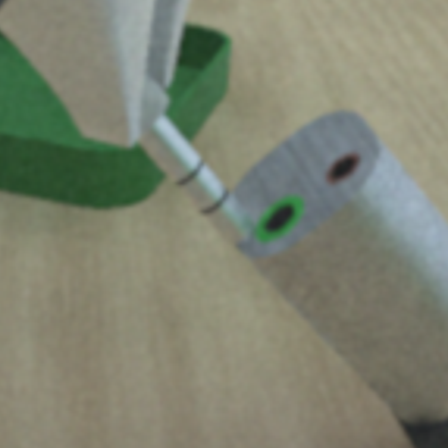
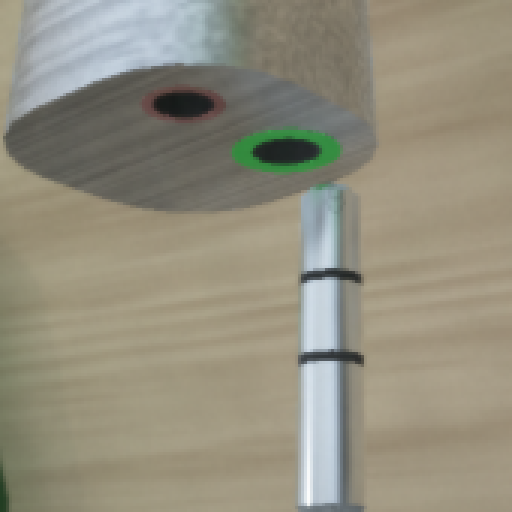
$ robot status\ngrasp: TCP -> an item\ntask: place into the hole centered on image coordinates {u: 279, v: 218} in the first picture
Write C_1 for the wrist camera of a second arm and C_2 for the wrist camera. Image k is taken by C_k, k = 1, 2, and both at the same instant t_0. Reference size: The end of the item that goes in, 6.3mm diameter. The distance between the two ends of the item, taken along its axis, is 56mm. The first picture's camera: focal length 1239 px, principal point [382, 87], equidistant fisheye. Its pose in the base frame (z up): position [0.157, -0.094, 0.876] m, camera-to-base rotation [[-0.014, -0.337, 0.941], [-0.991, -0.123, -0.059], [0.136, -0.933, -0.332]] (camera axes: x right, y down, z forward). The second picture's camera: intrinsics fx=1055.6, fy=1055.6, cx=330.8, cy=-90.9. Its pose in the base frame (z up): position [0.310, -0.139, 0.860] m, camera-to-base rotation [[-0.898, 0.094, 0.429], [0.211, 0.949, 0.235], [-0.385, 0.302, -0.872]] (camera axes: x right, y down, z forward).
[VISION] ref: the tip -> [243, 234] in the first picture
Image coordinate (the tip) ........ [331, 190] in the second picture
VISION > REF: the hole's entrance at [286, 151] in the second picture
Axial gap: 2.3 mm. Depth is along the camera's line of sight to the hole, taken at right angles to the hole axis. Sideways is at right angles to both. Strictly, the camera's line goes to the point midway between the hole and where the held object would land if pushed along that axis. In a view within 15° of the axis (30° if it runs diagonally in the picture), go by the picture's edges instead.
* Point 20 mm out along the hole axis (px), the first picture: [214, 145]
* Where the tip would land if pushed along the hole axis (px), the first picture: [250, 242]
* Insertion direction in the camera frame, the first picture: [0.54, 0.69, 0.48]
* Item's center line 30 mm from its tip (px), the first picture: [142, 118]
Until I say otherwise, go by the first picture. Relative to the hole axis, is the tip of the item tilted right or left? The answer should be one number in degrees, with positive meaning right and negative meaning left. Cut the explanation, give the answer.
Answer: -1.4
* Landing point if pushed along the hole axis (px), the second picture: [330, 169]
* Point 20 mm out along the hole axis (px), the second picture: [290, 359]
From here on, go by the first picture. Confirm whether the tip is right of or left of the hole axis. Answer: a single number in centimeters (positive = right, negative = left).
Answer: -0.69
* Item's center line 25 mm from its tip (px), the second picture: [331, 456]
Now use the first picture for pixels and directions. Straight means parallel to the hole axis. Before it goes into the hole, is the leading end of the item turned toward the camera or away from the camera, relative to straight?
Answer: toward
